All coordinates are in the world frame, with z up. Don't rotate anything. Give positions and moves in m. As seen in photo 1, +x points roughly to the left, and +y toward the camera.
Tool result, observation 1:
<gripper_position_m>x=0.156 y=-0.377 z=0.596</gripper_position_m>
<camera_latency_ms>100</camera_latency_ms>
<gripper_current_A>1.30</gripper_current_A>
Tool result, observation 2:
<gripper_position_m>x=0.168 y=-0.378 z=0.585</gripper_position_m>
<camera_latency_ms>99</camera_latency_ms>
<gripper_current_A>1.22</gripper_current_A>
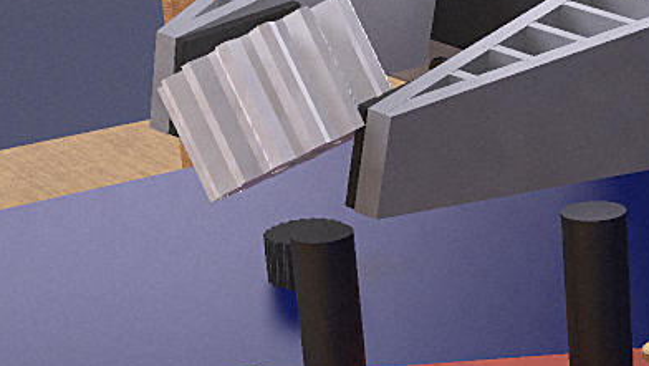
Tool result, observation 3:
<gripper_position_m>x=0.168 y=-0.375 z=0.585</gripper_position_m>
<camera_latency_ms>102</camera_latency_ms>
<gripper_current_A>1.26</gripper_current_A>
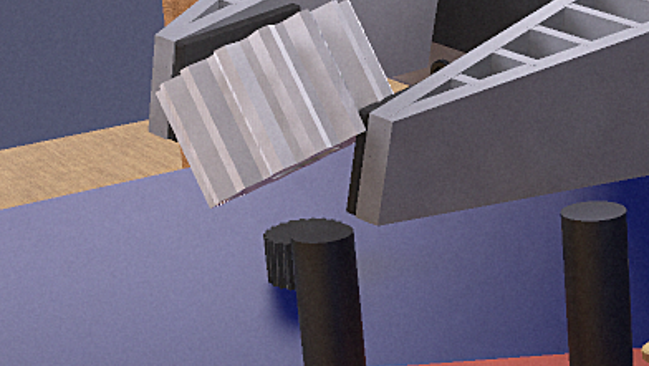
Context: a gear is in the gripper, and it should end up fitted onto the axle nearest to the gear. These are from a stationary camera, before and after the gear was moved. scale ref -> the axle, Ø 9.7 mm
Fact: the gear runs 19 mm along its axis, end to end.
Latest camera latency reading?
102 ms
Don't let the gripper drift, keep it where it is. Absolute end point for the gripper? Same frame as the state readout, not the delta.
x=0.168 y=-0.375 z=0.585
